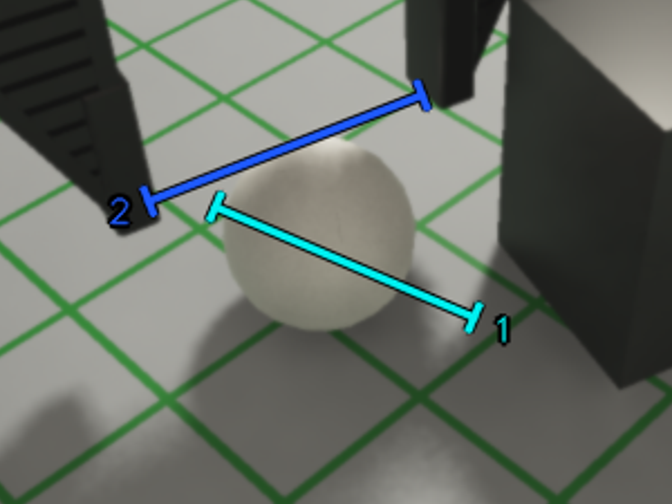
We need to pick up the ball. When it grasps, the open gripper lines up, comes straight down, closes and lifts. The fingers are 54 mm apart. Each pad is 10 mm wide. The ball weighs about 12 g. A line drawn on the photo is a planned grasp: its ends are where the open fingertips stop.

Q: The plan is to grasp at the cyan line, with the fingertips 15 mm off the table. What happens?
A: It's held firmly, and lifts cleanly.
